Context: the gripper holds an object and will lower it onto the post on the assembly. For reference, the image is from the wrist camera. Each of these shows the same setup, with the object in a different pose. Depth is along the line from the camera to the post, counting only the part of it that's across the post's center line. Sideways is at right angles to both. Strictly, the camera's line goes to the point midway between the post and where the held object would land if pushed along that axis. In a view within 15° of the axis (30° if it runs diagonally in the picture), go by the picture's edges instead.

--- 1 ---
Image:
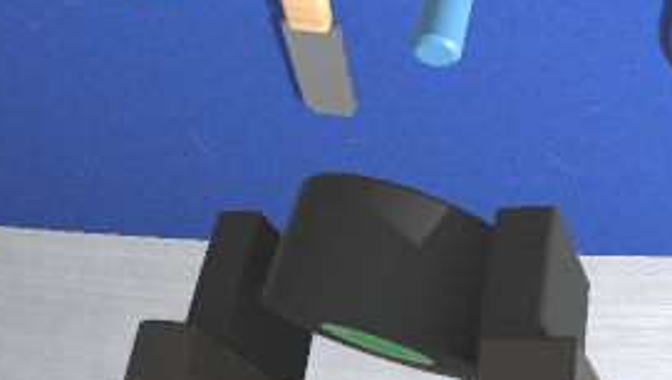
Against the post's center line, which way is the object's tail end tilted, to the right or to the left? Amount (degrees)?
left, 10°
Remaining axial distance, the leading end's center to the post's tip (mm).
32.9 mm

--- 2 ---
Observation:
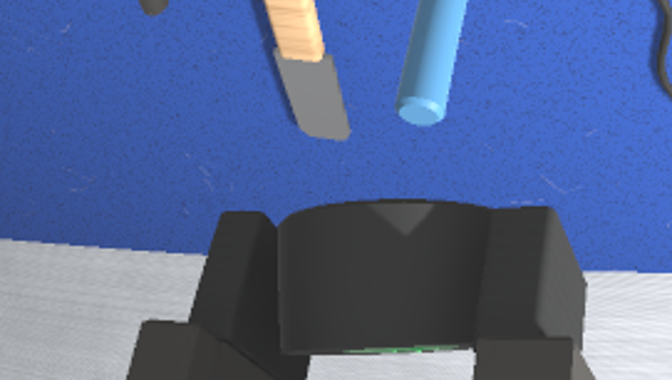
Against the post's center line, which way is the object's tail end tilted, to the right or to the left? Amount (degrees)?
right, 10°
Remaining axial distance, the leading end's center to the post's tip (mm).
23.4 mm

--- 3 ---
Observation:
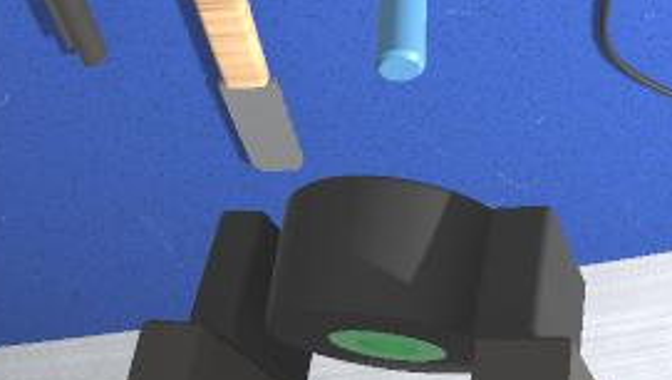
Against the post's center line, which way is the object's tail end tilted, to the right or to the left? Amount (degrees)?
left, 10°
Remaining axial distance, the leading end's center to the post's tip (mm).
31.0 mm
